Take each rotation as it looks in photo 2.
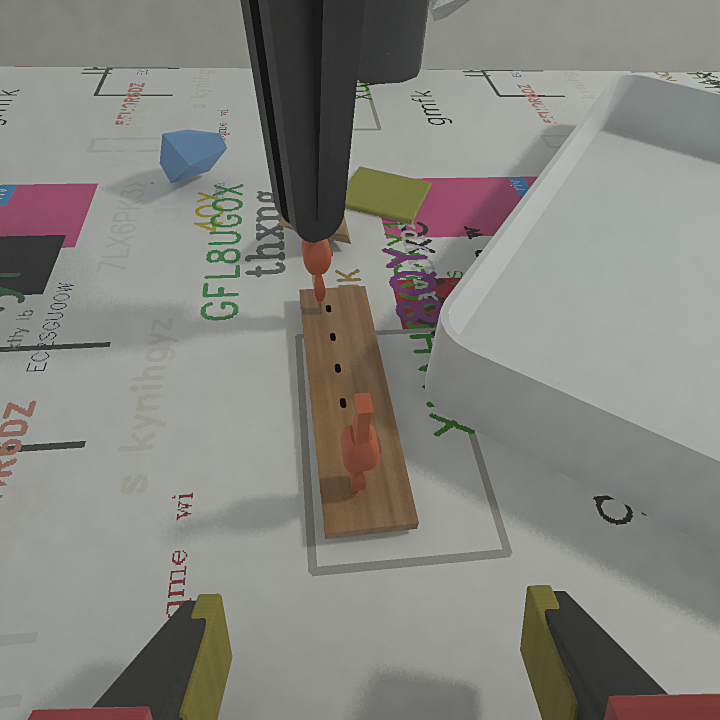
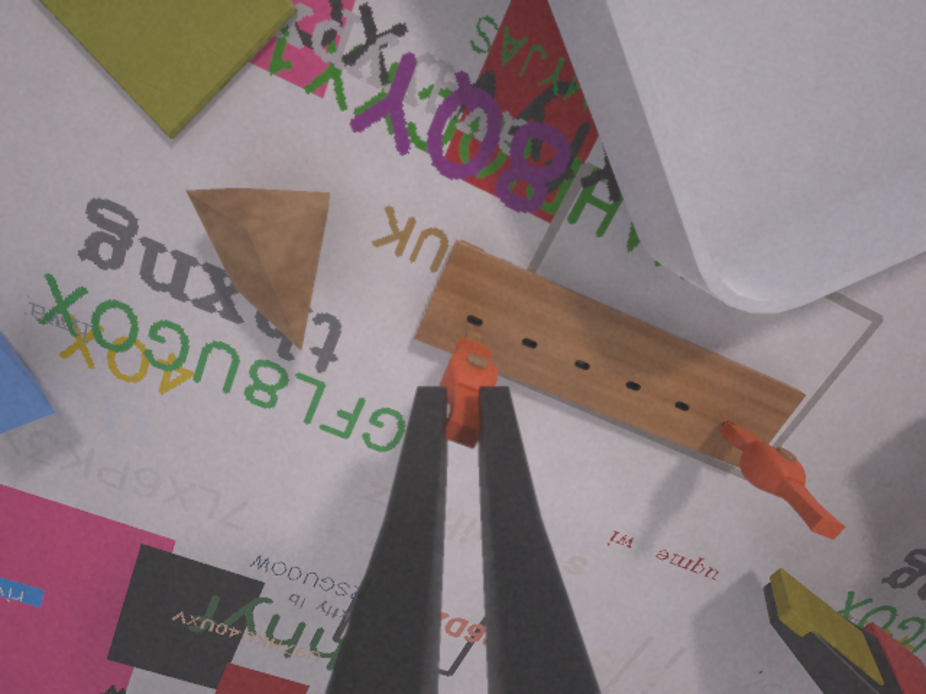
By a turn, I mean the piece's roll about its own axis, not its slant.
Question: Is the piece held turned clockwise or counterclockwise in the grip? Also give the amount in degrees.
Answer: clockwise, 21 degrees
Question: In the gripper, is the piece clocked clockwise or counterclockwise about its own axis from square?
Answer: clockwise
